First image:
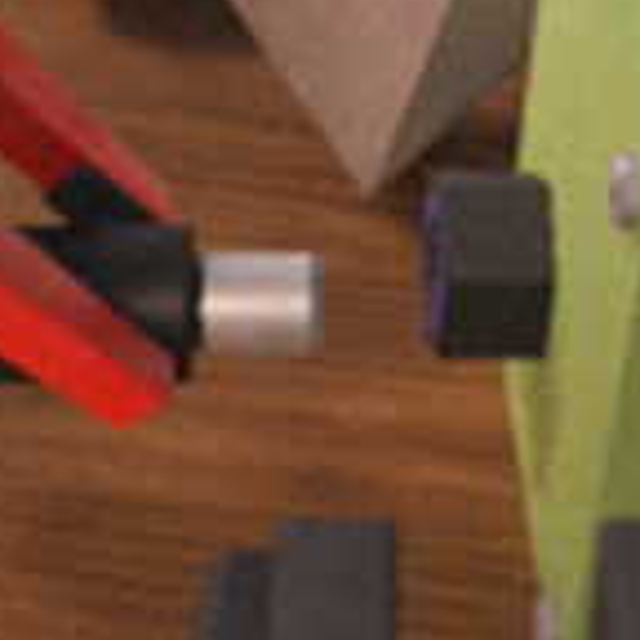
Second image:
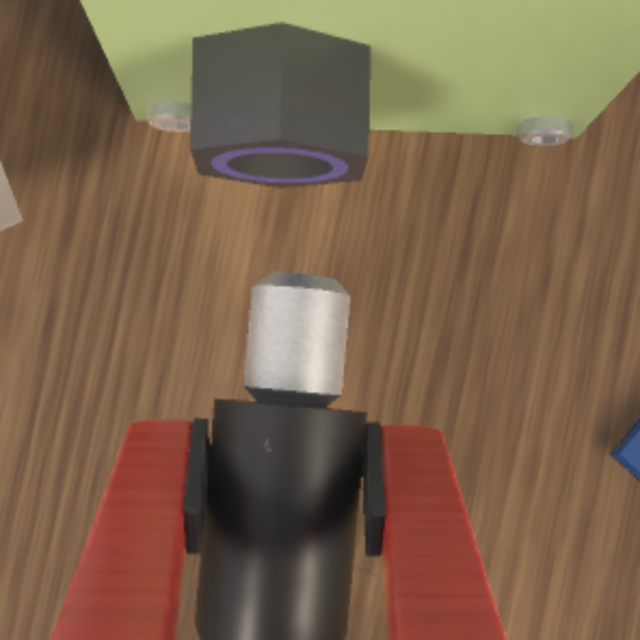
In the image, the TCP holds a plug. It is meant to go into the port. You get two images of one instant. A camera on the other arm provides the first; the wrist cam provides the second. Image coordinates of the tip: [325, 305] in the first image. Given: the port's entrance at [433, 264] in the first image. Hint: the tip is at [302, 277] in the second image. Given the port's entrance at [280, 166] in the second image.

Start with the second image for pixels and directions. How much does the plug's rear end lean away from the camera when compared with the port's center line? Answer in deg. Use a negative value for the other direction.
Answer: 3
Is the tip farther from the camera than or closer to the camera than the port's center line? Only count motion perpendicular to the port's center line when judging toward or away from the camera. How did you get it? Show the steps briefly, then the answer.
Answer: The second image: tip at [302, 277], port at [280, 166]
The first image: tip at [325, 305], port at [433, 264]
Let g be the gap along the axis, d the offset away from the second image's camera, and s the offset to the right in the second image
s ≈ 2.7 mm
In the second image it looks 11.8 mm out along the axis: 0.97 g + 0.24 d = 11.8
In the first image it looks 4.4 mm across the axis (down is positive): 0.77 d + 0.64 s = 4.4
Solving: g = 11.3 mm, d = 3.5 mm
Answer: farther
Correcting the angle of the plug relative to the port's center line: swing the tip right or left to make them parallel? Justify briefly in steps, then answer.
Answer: Tip at [302, 277]
30 mm back along its center line: [278, 551]
If it were straight, that would be at [296, 553]
The difference has a component of 18.7 px left
At about 9.17 px/mm, that's 18.7 / 9.17 = 2.0 mm
Its rear end leans asin(2.0 / 30) = 4° that way, so its tip points right
Answer: left
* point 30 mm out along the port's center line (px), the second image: [273, 448]
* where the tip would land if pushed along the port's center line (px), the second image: [305, 174]
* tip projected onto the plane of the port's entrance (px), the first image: [432, 306]
